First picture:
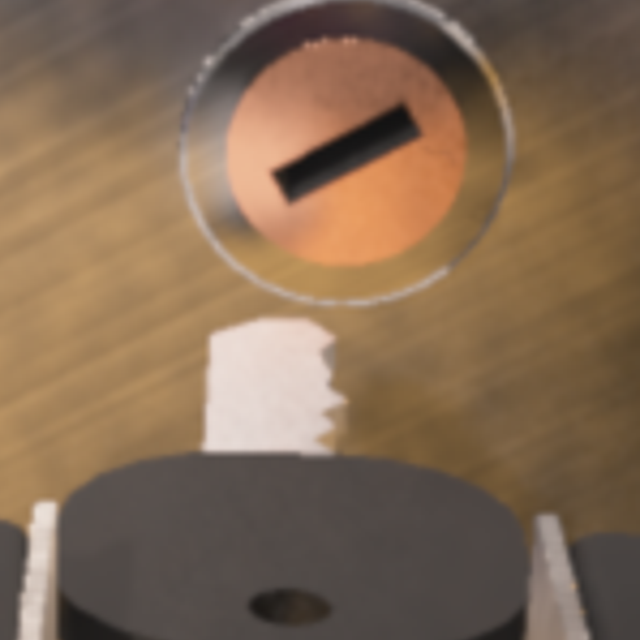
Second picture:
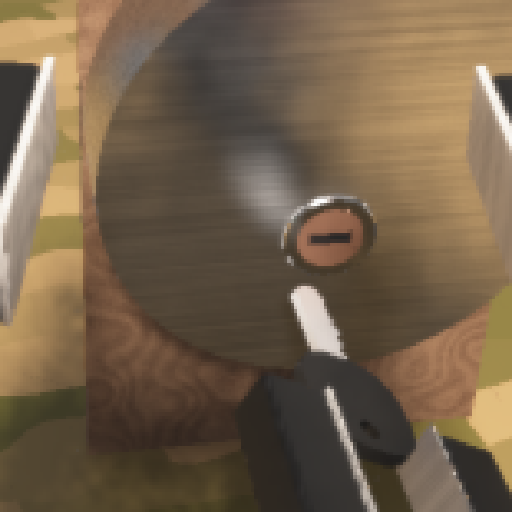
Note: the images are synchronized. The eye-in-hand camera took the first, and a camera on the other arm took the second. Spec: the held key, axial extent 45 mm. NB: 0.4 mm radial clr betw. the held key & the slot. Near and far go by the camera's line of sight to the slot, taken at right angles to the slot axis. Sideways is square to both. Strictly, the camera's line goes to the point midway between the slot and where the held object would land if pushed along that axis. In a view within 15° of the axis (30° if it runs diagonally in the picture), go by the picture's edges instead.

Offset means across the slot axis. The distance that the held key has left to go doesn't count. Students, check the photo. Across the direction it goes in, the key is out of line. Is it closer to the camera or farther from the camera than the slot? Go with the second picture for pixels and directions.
Farther
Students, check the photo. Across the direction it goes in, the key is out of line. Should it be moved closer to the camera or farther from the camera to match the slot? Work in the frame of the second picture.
Closer
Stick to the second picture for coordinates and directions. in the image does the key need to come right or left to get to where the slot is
right
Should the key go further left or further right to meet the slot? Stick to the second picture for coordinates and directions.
right
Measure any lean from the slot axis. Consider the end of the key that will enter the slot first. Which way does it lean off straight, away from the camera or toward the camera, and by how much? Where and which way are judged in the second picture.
Away from the camera, 2°
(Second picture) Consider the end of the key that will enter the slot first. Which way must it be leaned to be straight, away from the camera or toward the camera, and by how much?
Toward the camera, 2°
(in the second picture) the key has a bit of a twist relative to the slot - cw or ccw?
cw
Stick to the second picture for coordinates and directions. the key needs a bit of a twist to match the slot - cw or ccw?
ccw
